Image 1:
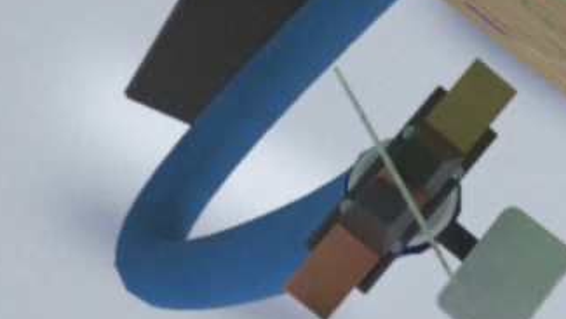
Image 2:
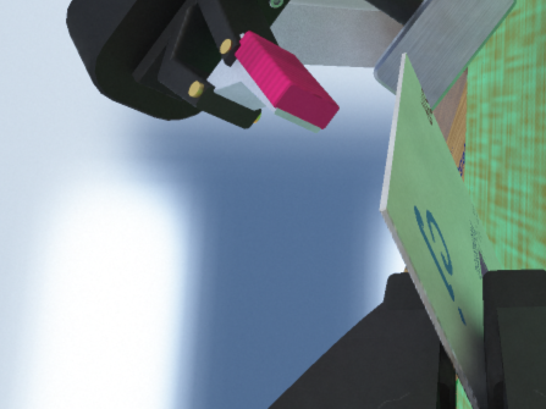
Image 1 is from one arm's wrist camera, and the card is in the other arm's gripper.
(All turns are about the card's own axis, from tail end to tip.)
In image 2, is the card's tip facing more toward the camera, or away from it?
Away
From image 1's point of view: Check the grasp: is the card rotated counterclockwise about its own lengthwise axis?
No
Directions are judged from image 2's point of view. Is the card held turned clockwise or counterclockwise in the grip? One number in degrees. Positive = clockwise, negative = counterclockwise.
-21
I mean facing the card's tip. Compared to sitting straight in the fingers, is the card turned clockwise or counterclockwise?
Clockwise
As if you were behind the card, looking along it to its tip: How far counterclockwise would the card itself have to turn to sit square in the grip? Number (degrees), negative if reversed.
-21
